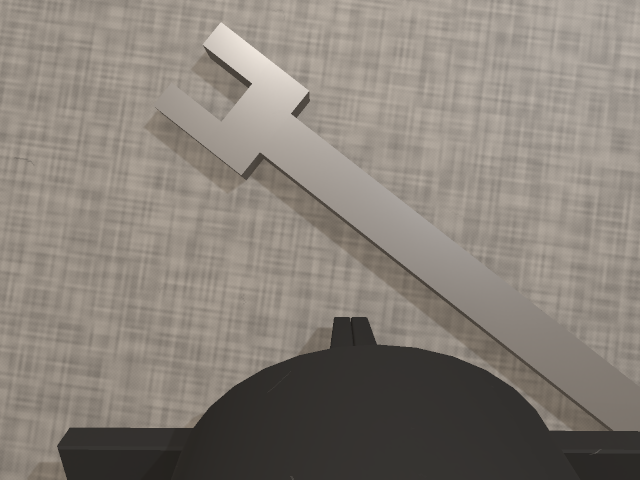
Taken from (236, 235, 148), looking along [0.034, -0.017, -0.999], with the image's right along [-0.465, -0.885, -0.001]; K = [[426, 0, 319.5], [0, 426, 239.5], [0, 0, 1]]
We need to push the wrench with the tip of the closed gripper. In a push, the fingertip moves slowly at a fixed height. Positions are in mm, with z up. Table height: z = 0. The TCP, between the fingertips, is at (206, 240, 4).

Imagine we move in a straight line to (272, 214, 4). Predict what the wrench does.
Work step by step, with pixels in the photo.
The push goes from (349, 343) to (325, 134).
In the photo, it goes mostly up.
The center of mass is at (395, 230).
The push's line passes left of the center of mass.
Pushing up, left of the center of mass, turns it clockwise.
Answer: It slides, and turns clockwise by about 15° (seen from above).
